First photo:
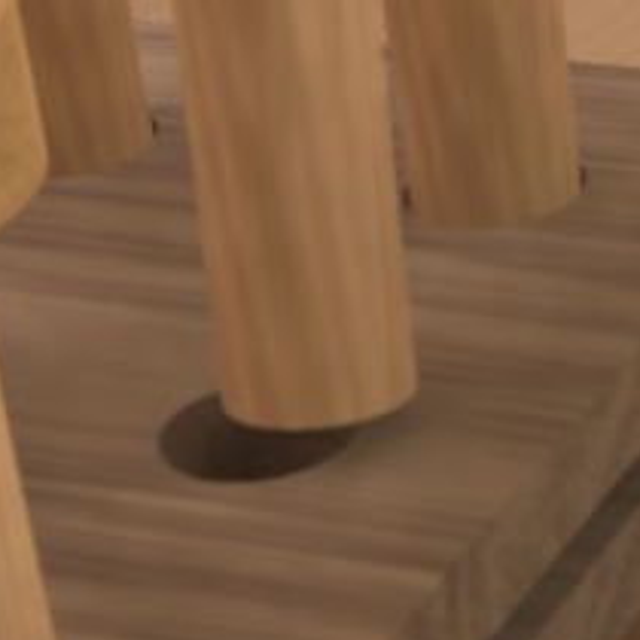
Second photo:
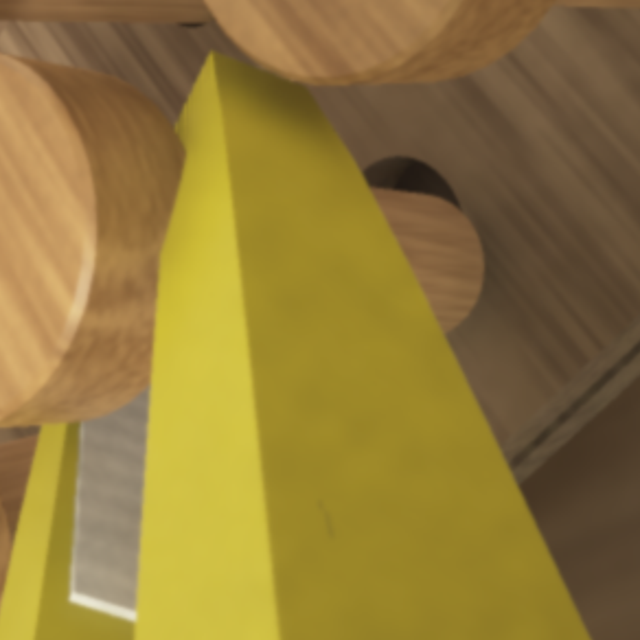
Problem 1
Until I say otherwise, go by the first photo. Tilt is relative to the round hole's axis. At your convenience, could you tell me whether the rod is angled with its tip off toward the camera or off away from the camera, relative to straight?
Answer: Toward
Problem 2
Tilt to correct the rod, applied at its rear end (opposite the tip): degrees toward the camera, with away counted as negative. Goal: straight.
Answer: 9°
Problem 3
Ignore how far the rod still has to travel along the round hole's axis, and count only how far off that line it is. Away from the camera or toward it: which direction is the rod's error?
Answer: Toward the camera.
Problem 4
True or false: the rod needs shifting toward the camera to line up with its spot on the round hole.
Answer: False
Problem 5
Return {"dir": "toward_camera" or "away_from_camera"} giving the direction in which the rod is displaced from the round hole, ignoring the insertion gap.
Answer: {"dir": "toward_camera"}
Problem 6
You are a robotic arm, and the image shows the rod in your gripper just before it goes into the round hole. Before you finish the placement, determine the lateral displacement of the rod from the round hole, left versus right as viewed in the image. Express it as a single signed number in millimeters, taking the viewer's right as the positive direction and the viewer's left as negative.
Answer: +4.5 mm
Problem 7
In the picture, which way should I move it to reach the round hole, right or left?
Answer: left
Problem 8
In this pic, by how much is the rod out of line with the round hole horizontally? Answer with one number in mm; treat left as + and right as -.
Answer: -4.5 mm
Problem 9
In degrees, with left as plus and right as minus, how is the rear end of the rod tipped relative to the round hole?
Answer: -2°
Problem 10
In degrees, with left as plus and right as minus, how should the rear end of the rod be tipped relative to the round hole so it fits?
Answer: +2°
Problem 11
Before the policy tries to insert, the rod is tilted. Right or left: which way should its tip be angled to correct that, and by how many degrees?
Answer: Right, 2 degrees
